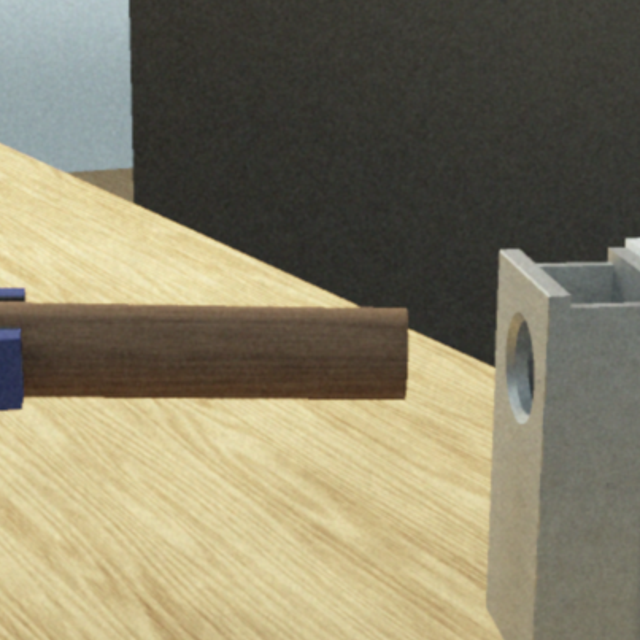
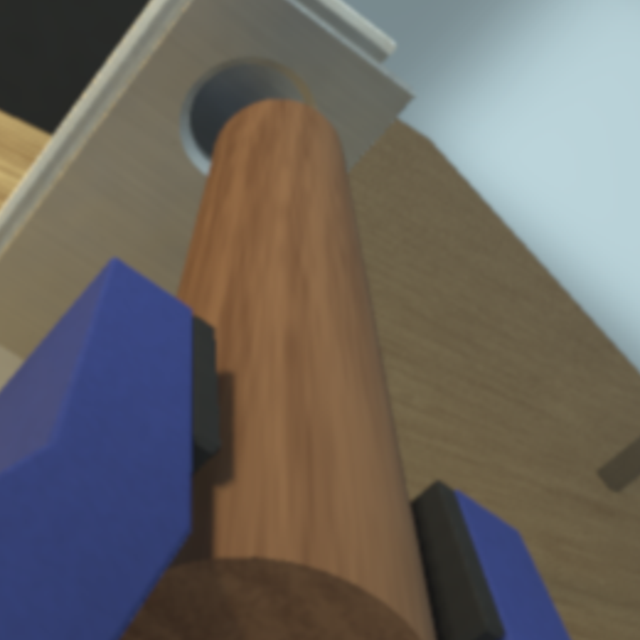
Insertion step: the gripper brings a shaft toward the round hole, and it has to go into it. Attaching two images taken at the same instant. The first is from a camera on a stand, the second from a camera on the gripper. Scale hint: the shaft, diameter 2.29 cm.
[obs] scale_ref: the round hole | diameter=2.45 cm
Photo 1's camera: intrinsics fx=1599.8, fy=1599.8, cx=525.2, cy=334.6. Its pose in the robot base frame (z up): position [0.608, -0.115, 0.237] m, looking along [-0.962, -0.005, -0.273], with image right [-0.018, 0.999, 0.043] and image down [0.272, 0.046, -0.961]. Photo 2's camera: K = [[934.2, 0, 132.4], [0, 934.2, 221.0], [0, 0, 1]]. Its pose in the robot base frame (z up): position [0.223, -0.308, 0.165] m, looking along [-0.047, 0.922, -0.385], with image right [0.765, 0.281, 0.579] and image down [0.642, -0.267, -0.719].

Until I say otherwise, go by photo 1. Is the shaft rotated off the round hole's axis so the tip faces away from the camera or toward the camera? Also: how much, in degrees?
Toward, 6.6 deg
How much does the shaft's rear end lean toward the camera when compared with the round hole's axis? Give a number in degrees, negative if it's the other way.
-6.6
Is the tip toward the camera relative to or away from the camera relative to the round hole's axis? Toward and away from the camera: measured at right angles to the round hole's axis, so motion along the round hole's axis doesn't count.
Toward
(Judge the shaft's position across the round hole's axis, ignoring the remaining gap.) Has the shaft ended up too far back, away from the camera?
No
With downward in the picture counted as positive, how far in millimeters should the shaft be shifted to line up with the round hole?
+4.5 mm
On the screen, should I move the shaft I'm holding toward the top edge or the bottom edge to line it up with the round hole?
bottom
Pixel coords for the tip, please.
x=405, y=354
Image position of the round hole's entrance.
x=519, y=368
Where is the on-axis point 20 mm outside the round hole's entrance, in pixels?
x=442, y=371
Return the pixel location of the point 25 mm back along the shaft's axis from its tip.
x=303, y=353
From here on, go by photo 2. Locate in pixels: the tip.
x=277, y=162
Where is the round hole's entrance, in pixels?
x=248, y=124
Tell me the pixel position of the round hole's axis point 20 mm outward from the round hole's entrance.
x=253, y=160
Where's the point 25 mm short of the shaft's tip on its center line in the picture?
x=276, y=211
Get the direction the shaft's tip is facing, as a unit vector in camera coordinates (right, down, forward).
[0.15, -0.36, 0.92]
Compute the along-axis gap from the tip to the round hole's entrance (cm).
2.98 cm
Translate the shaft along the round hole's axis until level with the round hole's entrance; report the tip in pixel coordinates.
x=266, y=107
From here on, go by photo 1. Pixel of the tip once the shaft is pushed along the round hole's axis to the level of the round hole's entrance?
x=521, y=350
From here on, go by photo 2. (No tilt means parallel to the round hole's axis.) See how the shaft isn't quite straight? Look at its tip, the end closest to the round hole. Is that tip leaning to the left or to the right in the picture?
Right
